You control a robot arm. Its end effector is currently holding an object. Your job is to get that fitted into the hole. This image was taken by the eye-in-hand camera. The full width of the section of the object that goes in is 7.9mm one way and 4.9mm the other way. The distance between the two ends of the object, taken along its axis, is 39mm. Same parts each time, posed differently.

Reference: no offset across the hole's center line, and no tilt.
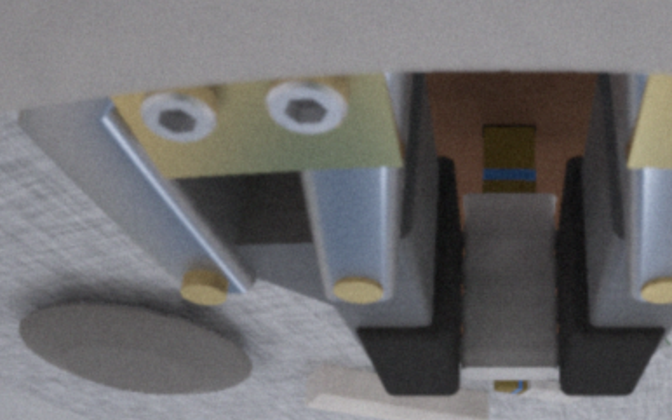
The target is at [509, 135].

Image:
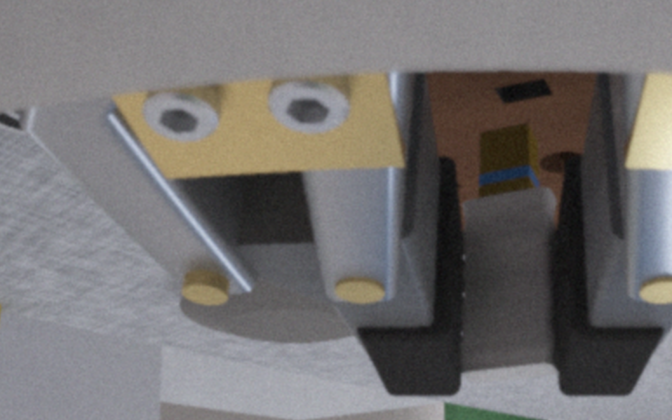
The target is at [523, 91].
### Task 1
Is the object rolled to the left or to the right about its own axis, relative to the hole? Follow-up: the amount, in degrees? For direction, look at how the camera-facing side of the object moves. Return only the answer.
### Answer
2 deg left
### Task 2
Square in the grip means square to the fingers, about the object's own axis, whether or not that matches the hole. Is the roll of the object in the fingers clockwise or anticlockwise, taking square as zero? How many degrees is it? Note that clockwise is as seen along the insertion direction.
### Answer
19 deg anticlockwise
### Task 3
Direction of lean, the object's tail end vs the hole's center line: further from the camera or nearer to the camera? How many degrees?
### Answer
8 deg nearer
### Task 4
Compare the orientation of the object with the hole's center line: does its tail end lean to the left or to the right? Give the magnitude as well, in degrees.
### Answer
2 deg left
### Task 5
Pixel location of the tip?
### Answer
[509, 135]
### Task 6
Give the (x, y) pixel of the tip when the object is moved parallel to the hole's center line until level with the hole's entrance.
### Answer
[506, 94]

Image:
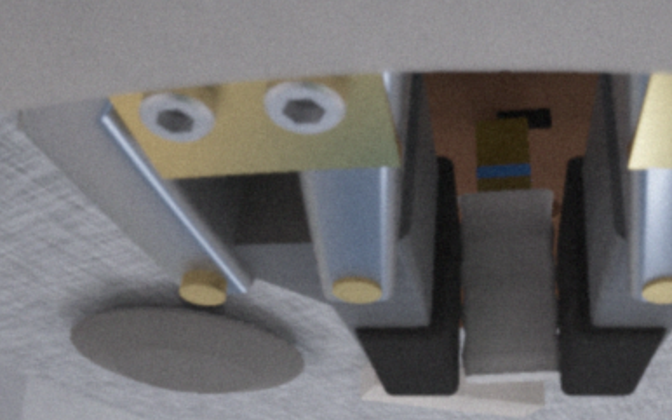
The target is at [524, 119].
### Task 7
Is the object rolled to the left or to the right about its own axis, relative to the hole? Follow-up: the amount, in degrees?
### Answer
2 deg right
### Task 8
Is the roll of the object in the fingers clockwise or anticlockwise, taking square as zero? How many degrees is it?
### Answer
4 deg anticlockwise
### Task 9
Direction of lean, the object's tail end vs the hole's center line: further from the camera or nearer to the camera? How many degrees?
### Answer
4 deg further
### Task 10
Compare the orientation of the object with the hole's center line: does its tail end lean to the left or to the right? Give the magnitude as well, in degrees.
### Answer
2 deg right
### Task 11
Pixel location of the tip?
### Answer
[502, 127]
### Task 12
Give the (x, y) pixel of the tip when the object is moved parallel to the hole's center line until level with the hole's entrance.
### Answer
[502, 121]

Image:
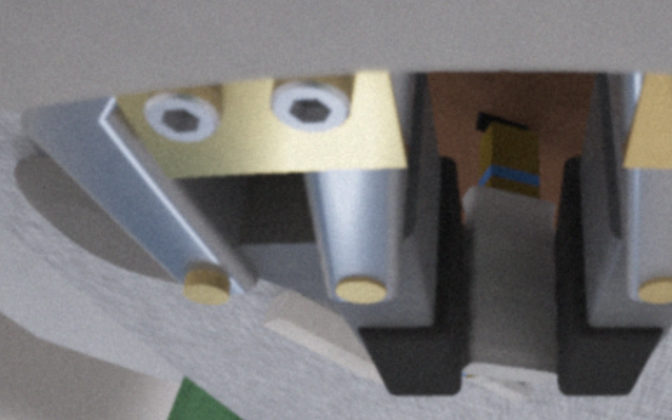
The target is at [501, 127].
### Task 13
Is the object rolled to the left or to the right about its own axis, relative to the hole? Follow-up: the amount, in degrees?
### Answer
15 deg right
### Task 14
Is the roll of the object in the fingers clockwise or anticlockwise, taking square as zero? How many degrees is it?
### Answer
23 deg clockwise
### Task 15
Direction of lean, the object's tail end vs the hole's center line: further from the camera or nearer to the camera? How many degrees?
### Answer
3 deg nearer
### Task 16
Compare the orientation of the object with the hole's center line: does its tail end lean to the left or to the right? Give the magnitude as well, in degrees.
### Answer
16 deg right
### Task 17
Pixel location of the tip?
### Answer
[509, 135]
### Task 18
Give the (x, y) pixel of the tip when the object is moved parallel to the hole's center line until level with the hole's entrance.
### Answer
[511, 129]

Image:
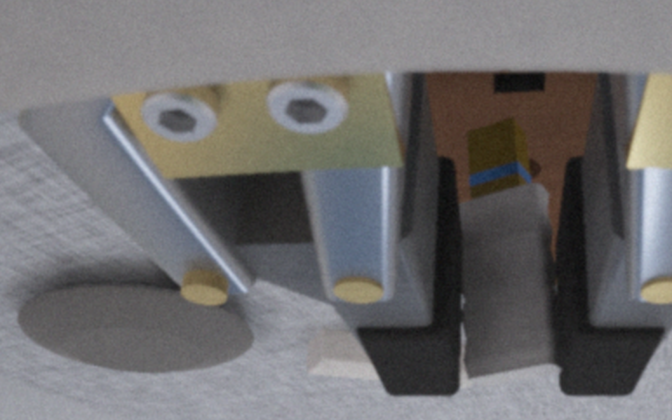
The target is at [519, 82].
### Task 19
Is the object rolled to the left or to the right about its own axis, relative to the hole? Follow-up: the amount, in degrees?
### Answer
25 deg left
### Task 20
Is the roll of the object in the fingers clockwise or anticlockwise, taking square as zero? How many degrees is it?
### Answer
25 deg anticlockwise
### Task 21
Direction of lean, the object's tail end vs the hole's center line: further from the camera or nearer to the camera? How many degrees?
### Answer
0 deg
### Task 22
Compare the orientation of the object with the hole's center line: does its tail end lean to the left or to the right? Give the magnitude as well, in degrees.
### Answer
0 deg
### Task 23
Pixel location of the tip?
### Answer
[496, 131]
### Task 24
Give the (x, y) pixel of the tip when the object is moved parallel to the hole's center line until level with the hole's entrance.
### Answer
[492, 84]

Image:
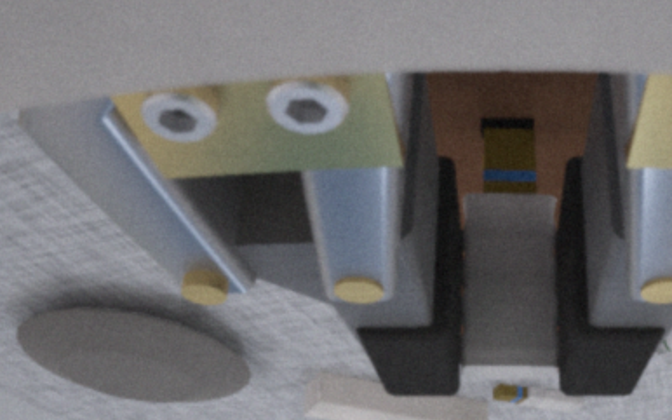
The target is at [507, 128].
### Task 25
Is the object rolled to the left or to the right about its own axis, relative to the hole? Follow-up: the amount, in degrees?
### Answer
3 deg right
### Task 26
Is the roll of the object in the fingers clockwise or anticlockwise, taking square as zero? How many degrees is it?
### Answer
3 deg clockwise
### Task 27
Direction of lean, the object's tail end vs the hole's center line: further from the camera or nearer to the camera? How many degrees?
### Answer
0 deg
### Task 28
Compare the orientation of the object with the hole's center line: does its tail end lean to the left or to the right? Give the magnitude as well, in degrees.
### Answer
0 deg
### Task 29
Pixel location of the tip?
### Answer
[508, 138]
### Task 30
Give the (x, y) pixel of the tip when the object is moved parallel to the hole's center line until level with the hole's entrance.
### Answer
[508, 133]

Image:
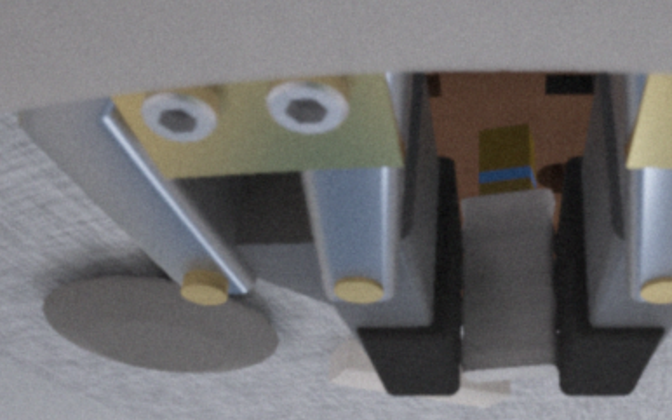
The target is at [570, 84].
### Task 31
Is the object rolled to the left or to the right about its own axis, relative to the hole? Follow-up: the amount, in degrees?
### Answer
12 deg left
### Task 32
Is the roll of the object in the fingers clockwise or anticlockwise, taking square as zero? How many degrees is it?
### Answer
12 deg anticlockwise
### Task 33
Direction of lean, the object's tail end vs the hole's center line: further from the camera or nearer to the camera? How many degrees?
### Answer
0 deg
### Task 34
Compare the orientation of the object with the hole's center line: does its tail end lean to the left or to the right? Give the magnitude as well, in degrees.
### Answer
0 deg
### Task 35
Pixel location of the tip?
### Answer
[506, 135]
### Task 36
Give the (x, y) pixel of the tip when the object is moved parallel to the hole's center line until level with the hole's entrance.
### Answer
[506, 85]

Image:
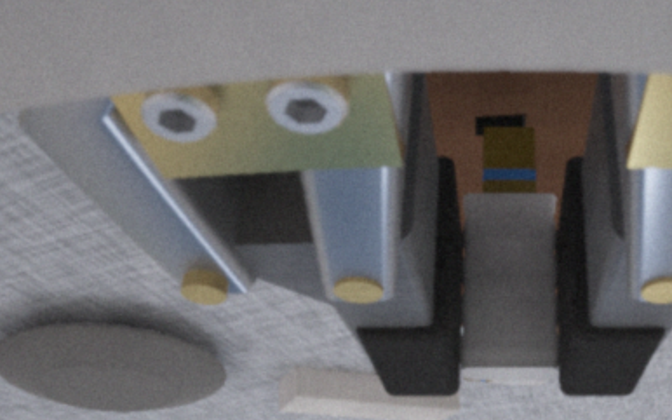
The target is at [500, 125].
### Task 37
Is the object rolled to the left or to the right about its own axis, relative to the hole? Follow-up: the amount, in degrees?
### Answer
3 deg left
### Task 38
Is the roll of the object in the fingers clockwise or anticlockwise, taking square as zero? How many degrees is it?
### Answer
0 deg
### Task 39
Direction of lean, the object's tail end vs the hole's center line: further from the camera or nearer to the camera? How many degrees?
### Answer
1 deg nearer
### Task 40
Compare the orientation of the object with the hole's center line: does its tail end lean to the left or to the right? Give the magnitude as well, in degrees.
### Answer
6 deg left
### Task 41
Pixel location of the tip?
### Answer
[509, 135]
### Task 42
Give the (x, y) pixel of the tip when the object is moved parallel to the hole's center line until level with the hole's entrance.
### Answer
[505, 109]
